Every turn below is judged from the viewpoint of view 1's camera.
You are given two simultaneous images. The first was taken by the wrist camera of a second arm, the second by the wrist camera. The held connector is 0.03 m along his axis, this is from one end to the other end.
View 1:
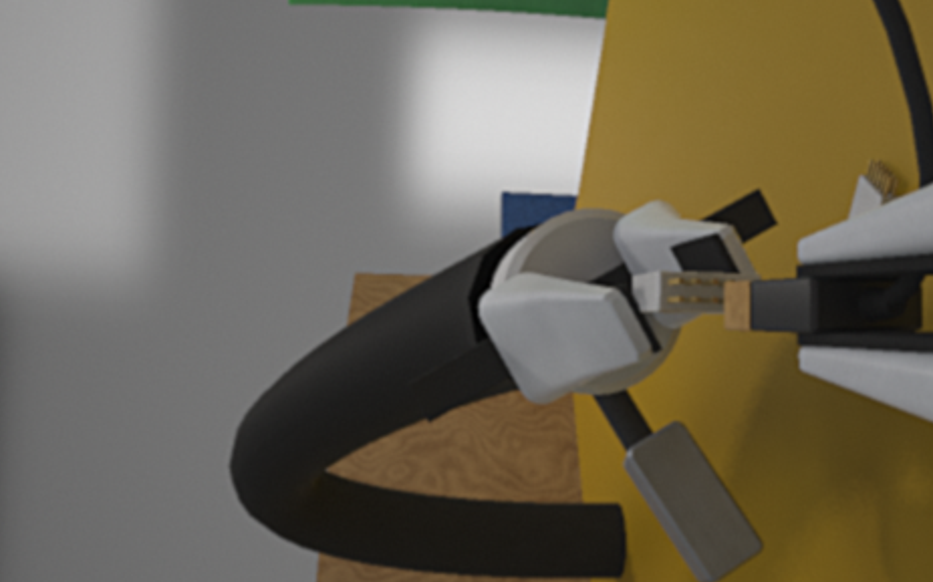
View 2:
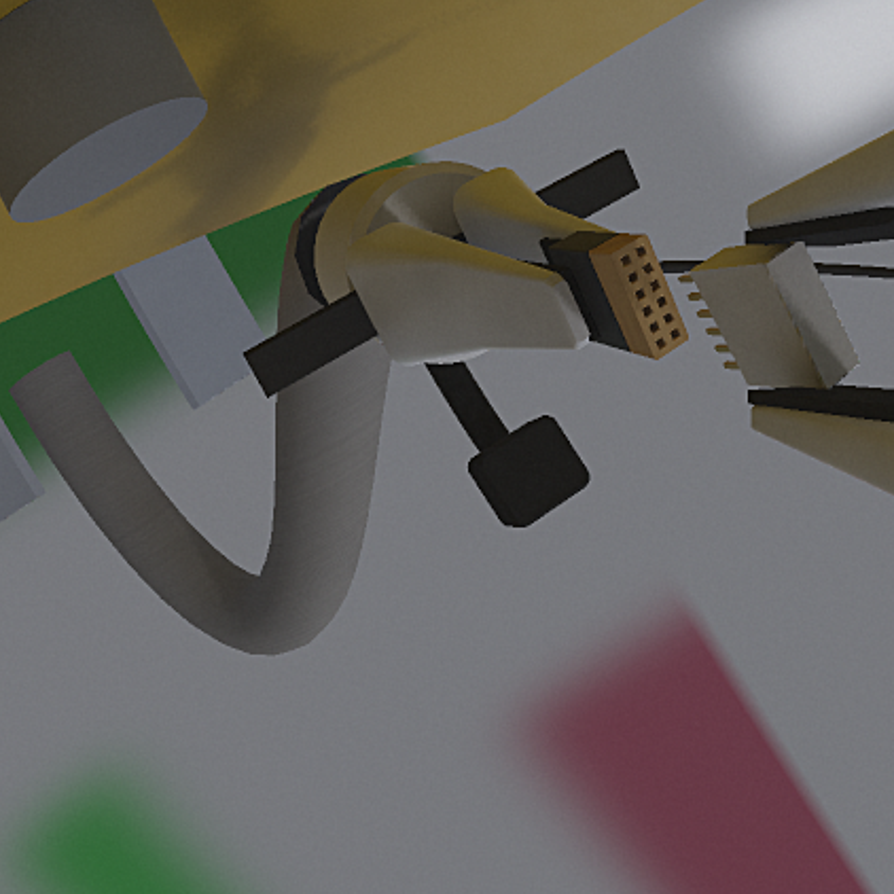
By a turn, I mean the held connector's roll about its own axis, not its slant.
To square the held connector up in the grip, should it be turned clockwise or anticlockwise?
anticlockwise
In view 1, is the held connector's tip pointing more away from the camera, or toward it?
toward
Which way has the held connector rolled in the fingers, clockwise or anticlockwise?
clockwise
